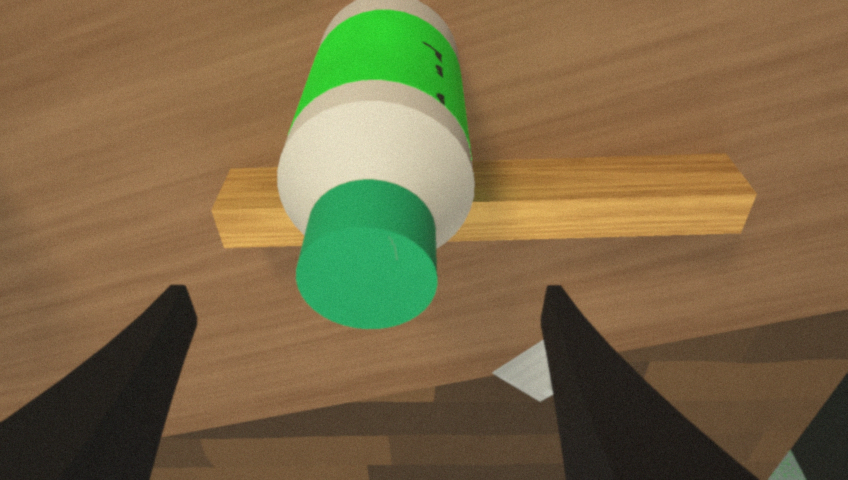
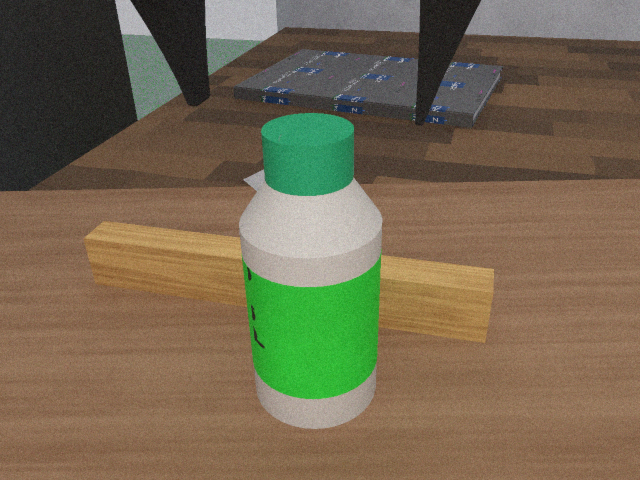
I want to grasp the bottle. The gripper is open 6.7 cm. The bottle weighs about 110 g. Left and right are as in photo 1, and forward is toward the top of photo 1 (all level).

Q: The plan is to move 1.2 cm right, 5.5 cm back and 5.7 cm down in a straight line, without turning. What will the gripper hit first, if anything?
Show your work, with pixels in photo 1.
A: Path of the gripper's tip: [368, 302] to [426, 292]
Height above the table: 11.0 cm to 5.3 cm
Nothing is in the way.
Answer: Nothing
